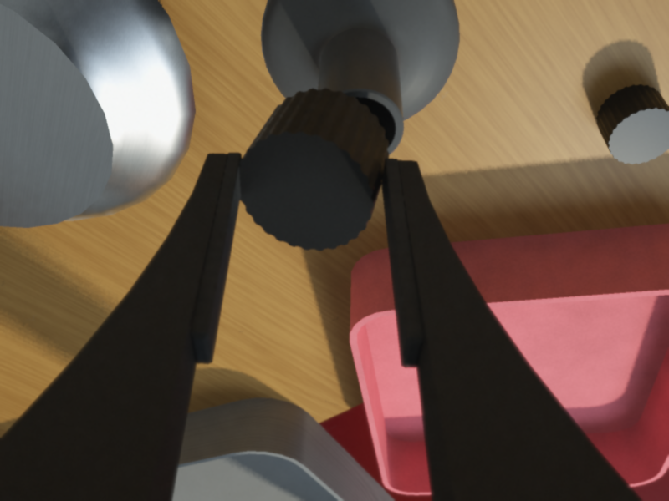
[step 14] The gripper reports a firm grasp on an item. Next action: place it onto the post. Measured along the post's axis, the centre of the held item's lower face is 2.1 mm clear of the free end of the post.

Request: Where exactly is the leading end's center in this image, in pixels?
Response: x=326, y=147
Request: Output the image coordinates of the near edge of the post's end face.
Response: x=361, y=89
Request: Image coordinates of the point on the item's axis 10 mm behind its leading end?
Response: x=309, y=183
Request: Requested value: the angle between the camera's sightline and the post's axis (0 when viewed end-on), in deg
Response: 33.4°
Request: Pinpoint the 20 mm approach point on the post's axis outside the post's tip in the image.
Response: x=357, y=219
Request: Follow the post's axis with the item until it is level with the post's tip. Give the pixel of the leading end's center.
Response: x=327, y=139
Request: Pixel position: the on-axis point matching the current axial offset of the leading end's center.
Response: x=358, y=138
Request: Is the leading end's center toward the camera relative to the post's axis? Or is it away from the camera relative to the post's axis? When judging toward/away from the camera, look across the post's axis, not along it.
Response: Away
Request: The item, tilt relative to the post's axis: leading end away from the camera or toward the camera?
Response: Away
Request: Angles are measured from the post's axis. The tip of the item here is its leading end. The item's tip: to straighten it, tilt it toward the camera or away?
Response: Toward, by 4.9°.
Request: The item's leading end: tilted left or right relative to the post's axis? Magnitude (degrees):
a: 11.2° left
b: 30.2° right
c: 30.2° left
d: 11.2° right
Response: d
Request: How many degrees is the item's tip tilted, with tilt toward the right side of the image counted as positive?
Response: 11.2°
